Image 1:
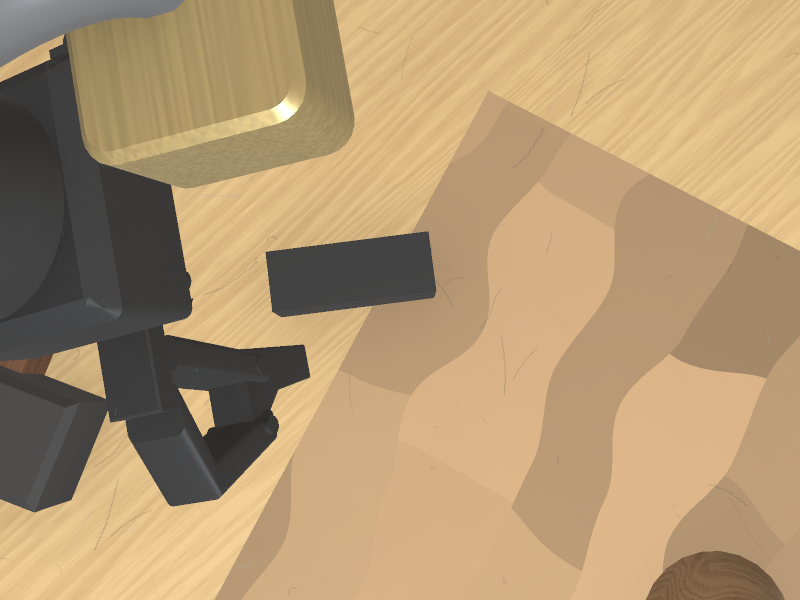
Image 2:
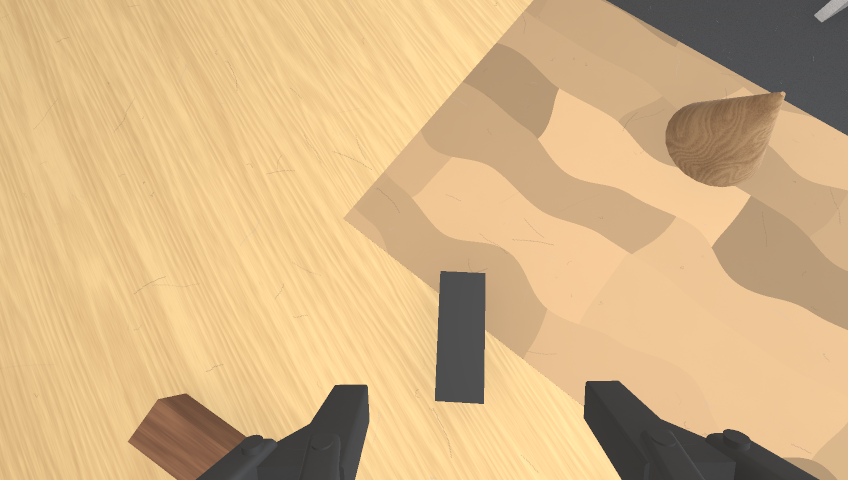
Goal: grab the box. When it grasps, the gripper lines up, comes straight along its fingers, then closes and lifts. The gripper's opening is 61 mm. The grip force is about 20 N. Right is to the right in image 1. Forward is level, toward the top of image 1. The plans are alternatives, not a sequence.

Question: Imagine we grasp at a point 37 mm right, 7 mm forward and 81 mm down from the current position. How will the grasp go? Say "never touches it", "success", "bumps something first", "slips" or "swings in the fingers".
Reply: success

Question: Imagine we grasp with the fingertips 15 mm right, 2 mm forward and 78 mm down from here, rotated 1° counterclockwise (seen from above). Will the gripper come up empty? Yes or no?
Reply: No

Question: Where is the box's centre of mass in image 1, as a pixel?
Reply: (352, 275)

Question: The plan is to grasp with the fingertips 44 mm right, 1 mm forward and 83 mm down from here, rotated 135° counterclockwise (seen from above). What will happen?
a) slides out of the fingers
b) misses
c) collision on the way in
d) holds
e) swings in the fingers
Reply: a

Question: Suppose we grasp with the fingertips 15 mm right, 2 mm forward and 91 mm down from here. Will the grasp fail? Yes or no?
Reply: No

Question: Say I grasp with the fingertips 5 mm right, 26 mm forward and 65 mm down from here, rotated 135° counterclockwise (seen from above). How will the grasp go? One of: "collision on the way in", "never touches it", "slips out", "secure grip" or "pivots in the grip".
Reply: never touches it

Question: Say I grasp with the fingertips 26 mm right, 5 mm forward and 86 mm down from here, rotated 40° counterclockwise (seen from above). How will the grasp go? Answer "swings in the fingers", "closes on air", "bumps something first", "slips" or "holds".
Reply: holds

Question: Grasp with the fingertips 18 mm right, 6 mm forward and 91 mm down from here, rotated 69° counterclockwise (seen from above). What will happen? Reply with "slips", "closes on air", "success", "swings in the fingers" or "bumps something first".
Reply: bumps something first

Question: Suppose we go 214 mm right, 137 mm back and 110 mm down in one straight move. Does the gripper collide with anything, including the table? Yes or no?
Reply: Yes

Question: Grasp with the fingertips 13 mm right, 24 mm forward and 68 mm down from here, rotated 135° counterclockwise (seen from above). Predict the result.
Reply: The fingers miss it, and close on air.
